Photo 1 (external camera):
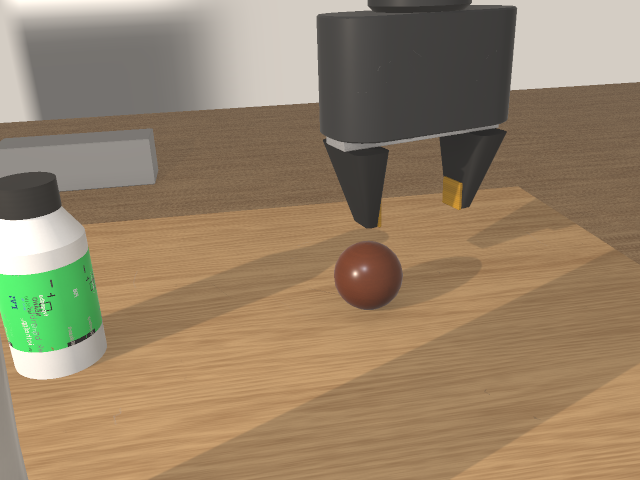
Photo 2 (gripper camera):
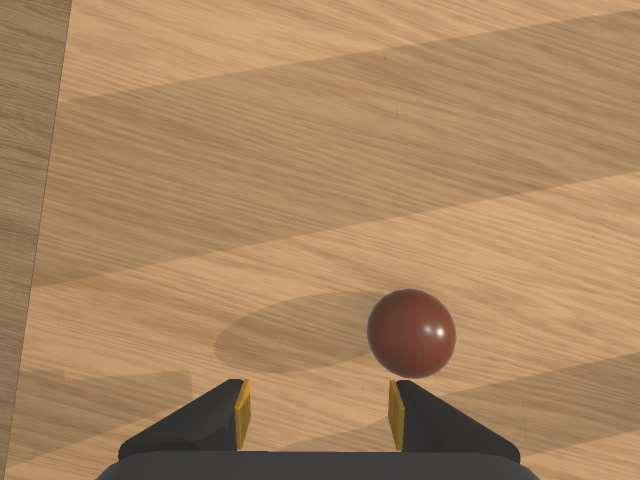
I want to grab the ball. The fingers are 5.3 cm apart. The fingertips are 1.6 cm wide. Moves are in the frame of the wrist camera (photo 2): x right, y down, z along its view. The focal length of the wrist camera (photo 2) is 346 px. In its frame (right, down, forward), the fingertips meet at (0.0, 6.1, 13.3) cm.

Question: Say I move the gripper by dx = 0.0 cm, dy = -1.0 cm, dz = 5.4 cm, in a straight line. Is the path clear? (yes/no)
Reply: no

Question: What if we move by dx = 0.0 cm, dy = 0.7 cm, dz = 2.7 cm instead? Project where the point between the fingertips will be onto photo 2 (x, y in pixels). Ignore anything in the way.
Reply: (319, 387)
